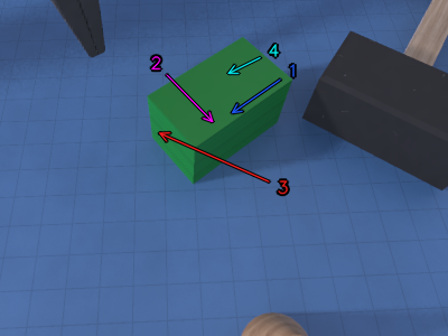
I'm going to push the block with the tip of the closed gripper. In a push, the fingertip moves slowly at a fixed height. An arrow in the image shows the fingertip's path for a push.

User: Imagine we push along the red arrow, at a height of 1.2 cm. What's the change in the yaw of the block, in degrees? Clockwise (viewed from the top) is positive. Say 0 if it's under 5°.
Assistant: 45
